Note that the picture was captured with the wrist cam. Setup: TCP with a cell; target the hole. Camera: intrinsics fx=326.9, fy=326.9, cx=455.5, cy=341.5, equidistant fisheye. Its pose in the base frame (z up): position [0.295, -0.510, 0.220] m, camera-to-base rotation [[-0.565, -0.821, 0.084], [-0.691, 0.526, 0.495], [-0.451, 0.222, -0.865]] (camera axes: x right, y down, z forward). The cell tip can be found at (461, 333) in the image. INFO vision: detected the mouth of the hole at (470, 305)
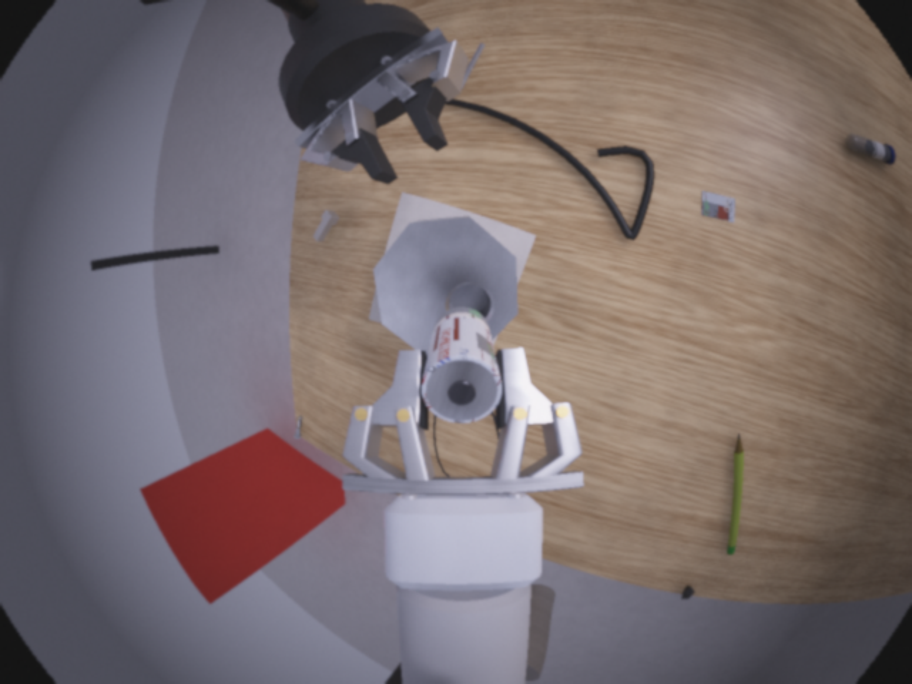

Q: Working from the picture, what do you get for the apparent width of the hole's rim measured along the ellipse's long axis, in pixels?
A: 43 px
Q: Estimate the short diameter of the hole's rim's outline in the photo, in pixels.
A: 40 px
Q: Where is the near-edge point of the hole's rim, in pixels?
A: (468, 285)
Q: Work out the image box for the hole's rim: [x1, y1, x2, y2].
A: [448, 285, 491, 325]
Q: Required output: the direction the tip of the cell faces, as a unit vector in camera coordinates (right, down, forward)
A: [0.01, -0.40, 0.92]
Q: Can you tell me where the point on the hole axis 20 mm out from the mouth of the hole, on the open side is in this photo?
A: (471, 316)
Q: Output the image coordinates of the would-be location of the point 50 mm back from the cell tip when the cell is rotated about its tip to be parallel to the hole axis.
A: (461, 392)
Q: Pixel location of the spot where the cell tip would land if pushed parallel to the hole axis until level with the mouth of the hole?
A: (460, 300)
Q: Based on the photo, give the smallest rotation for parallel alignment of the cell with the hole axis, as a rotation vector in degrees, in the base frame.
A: [0, 0, 0]
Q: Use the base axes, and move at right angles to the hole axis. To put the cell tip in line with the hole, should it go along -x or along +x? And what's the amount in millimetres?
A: -x, 6 mm
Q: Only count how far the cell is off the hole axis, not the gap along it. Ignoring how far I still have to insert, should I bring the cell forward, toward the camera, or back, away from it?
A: I should bring it back.
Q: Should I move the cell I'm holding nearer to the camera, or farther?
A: I should move it farther.
